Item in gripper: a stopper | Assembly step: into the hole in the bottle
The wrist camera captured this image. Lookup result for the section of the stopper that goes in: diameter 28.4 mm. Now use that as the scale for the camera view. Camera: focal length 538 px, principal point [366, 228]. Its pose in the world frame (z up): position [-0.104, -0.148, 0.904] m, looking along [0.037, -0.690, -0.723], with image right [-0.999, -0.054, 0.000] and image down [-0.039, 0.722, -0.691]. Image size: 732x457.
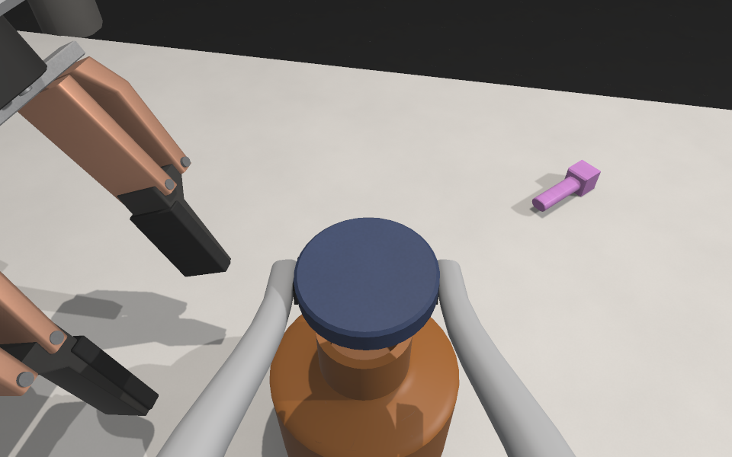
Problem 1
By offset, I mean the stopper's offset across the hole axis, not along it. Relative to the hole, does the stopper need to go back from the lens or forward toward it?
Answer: Back from the lens, 15.3 mm.

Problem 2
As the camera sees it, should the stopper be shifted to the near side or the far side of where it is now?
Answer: the far side

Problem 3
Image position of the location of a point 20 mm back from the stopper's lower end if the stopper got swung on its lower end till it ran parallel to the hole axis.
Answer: [369, 273]

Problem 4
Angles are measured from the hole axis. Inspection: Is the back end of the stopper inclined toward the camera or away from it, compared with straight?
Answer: The back end is inclined 4° toward the camera.

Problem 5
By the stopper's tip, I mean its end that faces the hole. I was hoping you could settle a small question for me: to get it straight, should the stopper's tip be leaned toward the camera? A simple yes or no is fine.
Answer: Yes

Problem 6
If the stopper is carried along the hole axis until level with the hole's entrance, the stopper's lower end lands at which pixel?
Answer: [368, 362]

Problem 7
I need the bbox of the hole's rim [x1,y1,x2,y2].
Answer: [325, 292, 403, 359]

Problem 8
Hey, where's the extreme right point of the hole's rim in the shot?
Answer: [403, 324]

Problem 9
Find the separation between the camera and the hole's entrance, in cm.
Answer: 19.8 cm

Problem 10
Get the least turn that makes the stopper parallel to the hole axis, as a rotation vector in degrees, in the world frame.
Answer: [4, -2, 0]

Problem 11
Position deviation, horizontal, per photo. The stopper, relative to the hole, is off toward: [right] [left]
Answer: Right

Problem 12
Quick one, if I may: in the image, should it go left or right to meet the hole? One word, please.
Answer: left

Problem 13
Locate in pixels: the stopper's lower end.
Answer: [368, 314]

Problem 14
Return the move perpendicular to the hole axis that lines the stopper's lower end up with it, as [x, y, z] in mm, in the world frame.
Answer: [2.3, -15.2, 0.0]

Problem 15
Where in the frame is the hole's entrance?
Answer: [364, 324]

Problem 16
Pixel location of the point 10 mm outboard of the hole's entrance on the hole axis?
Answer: [364, 308]

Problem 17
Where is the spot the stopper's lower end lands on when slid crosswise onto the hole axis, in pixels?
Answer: [364, 275]

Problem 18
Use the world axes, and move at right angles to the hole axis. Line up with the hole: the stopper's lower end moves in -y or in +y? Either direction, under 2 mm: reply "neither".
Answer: -y

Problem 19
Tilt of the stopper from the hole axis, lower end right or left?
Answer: Right

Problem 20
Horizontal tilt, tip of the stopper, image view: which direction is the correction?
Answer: Left

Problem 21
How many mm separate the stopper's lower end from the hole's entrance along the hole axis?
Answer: 28.5 mm
